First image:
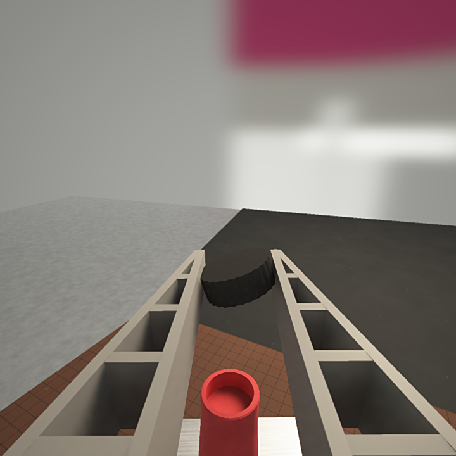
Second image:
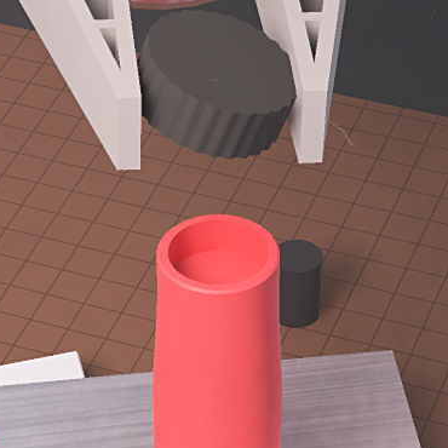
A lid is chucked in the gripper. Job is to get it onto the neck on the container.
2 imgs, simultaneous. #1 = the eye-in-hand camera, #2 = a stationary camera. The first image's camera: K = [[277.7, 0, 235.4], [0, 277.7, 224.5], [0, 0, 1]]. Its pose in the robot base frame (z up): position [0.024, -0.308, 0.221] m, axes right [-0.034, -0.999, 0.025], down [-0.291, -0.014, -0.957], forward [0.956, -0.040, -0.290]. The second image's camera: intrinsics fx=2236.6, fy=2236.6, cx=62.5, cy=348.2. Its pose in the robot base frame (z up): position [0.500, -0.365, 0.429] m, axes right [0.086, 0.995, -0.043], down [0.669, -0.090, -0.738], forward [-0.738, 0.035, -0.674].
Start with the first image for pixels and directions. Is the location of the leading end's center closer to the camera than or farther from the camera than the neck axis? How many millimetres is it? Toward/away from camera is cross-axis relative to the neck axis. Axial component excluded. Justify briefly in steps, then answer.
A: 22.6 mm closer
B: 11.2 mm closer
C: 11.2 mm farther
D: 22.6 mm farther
The first image: leading end at [241, 286], neck at [230, 391]
The second image: leading end at [204, 105], neck at [218, 251]
Let g be the gap along the axis, d the offset away from the first image's camera, and s the offset to the right in the first image
s ≈ 3.8 mm
In the first image it looks 40.4 mm out along the axis: 0.67 g + 0.74 d - 0.01 s = 40.4
In the second image it looks 29.6 mm out along the axis: 0.77 g - 0.64 d - 0.06 s = 29.6
Solving: g = 48.0 mm, d = 11.2 mm
Answer: C
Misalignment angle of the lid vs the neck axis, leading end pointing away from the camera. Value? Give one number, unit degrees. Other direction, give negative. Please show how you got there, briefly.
Leading end at [241, 286]
10 mm back along its center line: [234, 266]
If it were straight, that would be at [242, 266]
The difference has a component of 0.4 px farther from the camera
At about 0.98 px/mm, that's 0.4 / 0.98 = 0.4 mm
Its rear end leans asin(0.4 / 10) = 2° that way, so its leading end points closer to the camera
Answer: -2
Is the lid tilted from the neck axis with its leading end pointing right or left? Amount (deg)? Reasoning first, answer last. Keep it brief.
Leading end at [241, 286]
10 mm back along its center line: [234, 266]
If it were straight, that would be at [242, 266]
The difference has a component of 7.4 px left
At about 2.28 px/mm, that's 7.4 / 2.28 = 3.2 mm
Its rear end leans asin(3.2 / 10) = 19° that way, so its leading end points right
Answer: right, 19 degrees
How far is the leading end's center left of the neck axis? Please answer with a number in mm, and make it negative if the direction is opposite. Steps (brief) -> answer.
Leading end at [241, 286], neck at [230, 391]
Gap along the axis ≈ 48.1 mm
Pushed straight on, it lands at [238, 372]
Its miss has a component of 8.0 px right
Scale that way ≈ 2.08 px/mm
Offset = 8.0 / 2.08 = 3.8 mm
Answer: -3.8
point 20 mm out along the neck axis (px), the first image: [230, 355]
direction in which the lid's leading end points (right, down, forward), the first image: [0.30, 0.93, 0.23]
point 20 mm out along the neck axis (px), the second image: [218, 180]
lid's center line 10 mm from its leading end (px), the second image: [221, 67]
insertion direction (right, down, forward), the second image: [0.04, 0.74, 0.67]
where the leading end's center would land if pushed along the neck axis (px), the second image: [204, 285]
